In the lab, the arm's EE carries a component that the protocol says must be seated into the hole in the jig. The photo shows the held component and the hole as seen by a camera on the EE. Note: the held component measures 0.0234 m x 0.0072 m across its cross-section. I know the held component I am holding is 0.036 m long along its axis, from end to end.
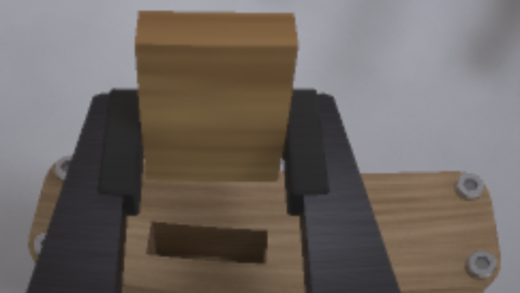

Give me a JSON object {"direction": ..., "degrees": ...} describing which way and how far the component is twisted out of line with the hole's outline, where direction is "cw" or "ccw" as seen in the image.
{"direction": "ccw", "degrees": 5}
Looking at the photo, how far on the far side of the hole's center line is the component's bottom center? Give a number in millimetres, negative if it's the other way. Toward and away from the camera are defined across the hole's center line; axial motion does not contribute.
5.7
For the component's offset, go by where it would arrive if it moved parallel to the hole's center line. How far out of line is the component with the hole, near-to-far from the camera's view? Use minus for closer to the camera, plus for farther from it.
+5.7 mm
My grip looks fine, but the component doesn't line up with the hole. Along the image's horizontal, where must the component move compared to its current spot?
To the left of it.
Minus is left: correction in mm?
-1.1 mm
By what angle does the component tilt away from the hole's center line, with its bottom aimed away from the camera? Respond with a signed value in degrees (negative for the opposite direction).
-5
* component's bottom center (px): (212, 165)
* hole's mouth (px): (207, 243)
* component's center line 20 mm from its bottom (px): (214, 96)
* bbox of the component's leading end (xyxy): [146, 148, 278, 181]
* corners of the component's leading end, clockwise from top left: (148, 148), (275, 149), (278, 181), (146, 179)
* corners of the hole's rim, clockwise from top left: (151, 221), (267, 230), (266, 264), (145, 254)
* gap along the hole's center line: 24.0 mm
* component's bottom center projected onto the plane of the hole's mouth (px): (212, 219)
